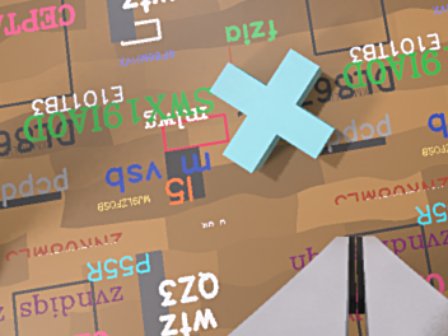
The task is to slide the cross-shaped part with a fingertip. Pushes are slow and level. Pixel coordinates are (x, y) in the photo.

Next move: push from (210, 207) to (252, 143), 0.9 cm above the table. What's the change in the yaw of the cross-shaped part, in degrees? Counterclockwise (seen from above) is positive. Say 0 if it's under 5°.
0
